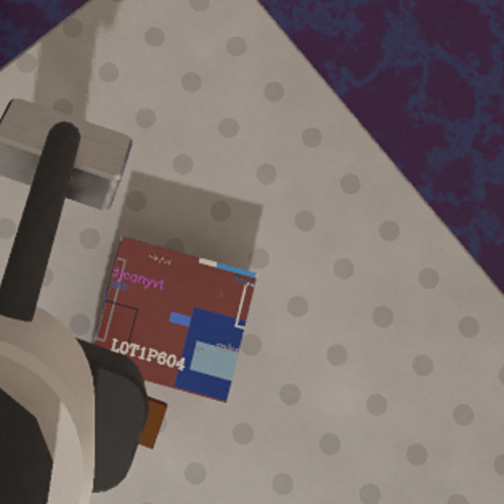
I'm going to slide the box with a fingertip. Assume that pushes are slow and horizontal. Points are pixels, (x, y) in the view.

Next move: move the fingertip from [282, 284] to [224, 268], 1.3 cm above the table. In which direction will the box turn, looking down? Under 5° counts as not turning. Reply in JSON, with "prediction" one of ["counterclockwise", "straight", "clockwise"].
{"prediction": "counterclockwise"}
